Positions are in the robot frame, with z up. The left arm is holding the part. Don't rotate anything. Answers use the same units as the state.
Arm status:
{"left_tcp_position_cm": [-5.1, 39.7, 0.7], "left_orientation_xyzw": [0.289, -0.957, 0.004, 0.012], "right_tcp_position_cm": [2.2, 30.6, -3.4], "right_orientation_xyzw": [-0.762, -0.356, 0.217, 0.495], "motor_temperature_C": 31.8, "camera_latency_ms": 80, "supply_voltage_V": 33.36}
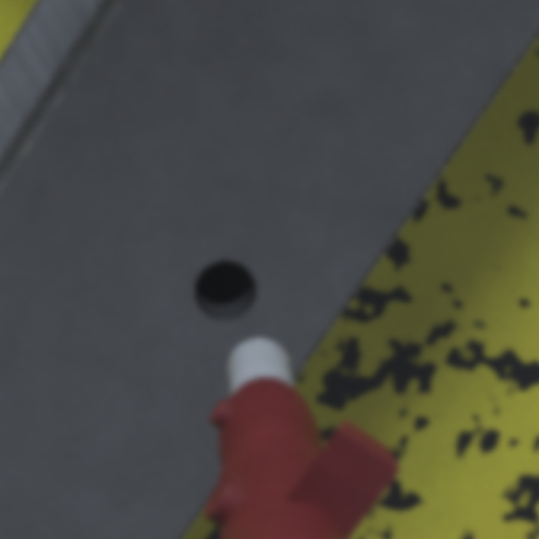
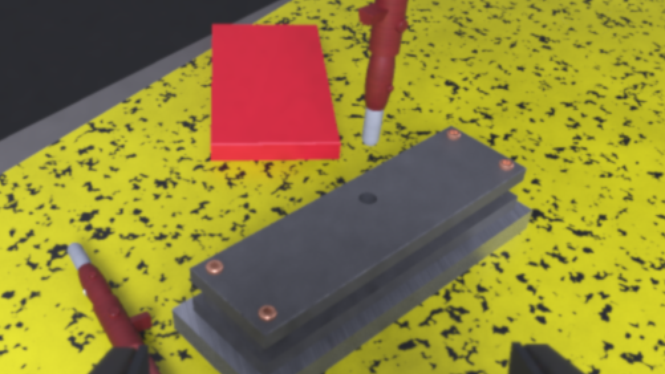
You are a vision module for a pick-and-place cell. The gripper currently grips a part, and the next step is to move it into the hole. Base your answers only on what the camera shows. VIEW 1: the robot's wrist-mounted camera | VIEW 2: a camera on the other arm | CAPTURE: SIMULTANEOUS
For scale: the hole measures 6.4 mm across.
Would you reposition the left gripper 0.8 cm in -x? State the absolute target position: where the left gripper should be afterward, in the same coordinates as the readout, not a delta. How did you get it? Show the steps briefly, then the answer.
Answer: Now at [-5.1, 39.7, 0.7]
Move by [-0.8, 0.0, 0.0]
x: -5.1 - 0.8 = -5.9
y: 39.7 + 0.0 = 39.7
z: 0.7 + 0.0 = 0.7
Final answer: [-5.9, 39.7, 0.7]
